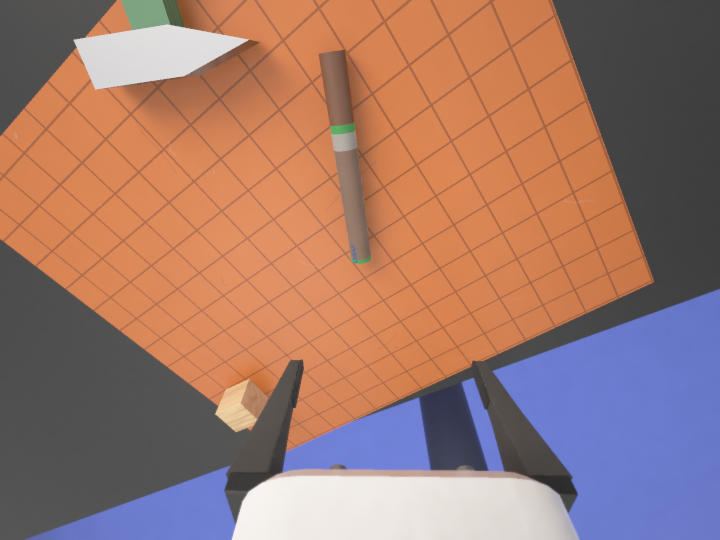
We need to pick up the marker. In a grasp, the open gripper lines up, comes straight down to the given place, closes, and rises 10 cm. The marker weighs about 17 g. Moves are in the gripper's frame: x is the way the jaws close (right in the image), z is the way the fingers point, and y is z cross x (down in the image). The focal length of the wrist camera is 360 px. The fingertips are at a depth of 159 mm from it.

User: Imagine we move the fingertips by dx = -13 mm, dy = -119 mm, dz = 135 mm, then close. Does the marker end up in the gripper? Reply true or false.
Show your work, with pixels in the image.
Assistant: Open fingertips: [298, 57] and [420, 56]
Their height above the table: 5 mm
Way in: clear.
The fingers overlap it by 11 mm from their tips.
Width at the pads: 15 mm
Once gripped, the pads press on it head-on.
Weight: about 17 g
Center of mass: [348, 169], 68 mm horizontally from the middle of where it's gripped
The pads can hold that.
Answer: true
